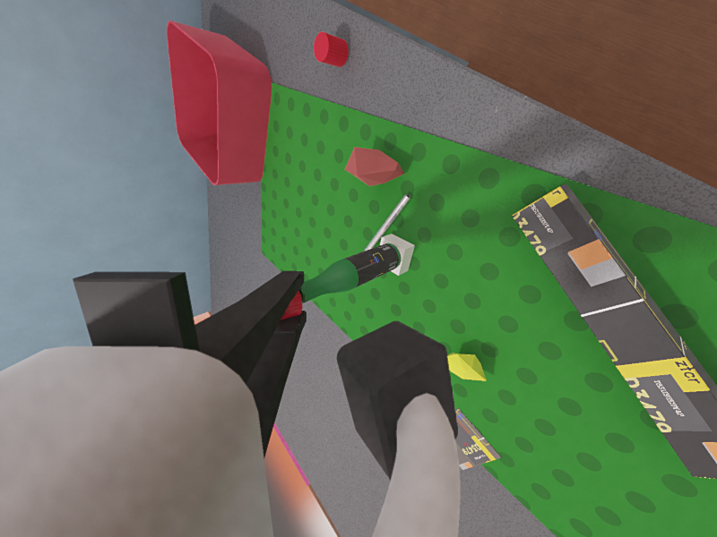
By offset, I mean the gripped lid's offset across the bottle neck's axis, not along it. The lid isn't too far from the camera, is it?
No, it isn't.
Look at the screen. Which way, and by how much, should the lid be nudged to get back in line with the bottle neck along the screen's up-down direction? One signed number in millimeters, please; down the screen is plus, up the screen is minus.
-2.7 mm
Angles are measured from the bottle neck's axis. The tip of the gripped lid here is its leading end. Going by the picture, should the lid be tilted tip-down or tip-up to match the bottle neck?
tip-up
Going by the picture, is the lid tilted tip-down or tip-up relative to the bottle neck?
tip-down
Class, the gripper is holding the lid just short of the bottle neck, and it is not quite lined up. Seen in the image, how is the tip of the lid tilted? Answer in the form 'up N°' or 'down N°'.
down 9.2°
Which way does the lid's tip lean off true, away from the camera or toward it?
Toward
